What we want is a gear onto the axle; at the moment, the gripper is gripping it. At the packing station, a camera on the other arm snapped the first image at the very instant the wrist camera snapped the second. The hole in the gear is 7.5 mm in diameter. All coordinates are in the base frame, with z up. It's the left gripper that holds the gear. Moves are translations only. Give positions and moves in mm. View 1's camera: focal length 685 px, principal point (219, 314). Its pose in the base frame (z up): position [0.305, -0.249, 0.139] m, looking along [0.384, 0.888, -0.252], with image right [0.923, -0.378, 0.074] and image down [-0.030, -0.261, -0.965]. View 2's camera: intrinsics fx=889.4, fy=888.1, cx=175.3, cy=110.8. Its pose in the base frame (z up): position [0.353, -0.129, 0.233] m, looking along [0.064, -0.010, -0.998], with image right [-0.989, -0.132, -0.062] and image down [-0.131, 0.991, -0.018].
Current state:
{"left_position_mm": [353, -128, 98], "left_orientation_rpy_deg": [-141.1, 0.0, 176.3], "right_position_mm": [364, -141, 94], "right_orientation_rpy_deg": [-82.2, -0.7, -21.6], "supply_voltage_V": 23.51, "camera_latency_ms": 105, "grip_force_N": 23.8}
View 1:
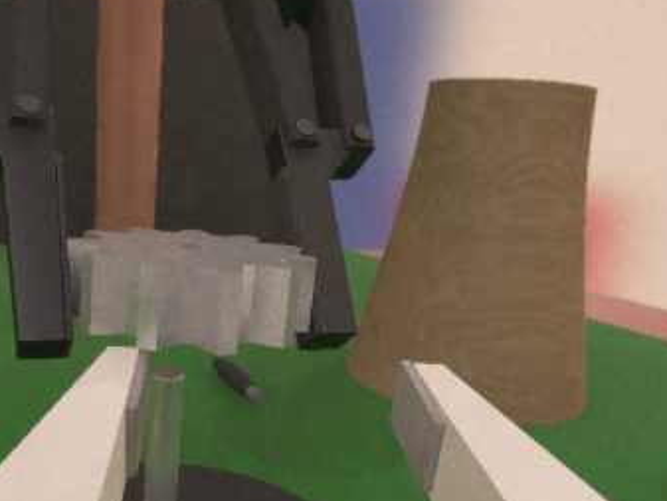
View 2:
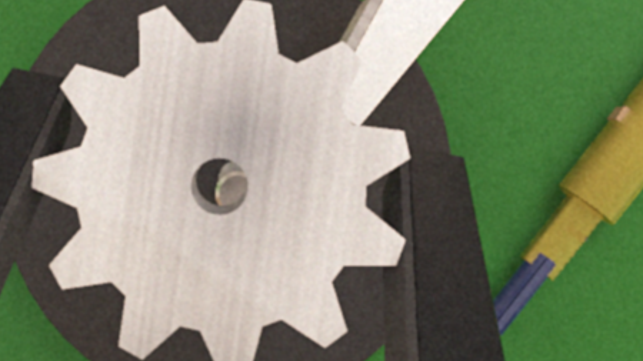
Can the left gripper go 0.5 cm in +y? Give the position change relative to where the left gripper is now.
[0, 5, 0]
